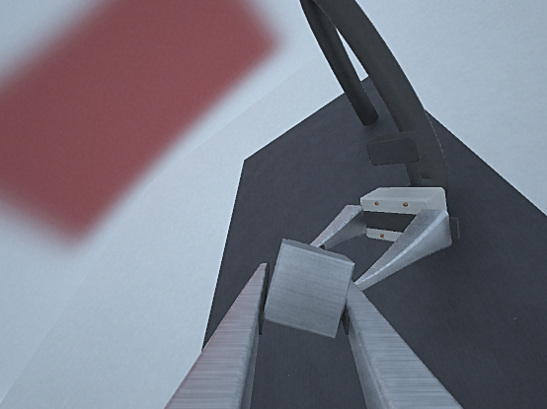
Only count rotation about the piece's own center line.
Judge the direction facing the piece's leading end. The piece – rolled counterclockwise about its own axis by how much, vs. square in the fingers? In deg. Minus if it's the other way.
+15
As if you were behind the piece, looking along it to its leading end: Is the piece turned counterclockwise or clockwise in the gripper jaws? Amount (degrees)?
clockwise, 15 degrees
